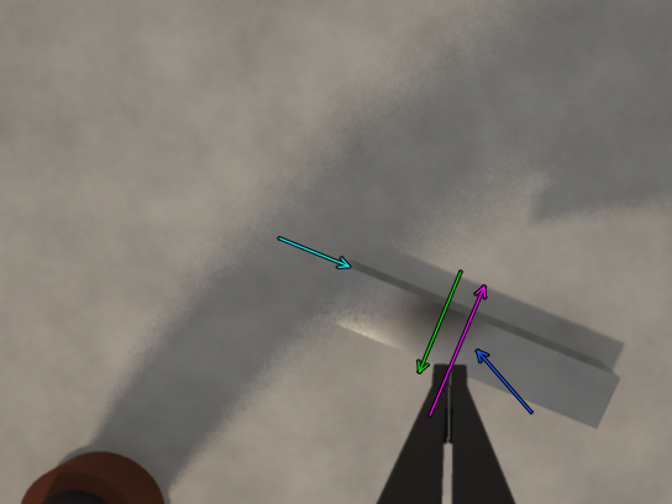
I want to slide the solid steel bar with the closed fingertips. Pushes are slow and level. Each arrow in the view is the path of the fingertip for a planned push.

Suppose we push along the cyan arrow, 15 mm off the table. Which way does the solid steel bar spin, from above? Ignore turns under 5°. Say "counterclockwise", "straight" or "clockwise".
straight
